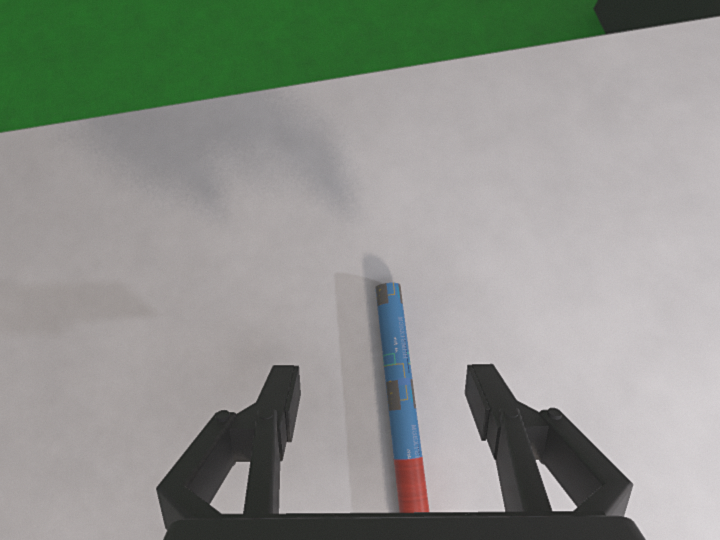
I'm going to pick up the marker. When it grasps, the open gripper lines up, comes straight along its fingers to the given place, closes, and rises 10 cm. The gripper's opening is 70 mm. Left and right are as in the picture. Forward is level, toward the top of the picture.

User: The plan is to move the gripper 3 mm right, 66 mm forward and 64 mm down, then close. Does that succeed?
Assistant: No.
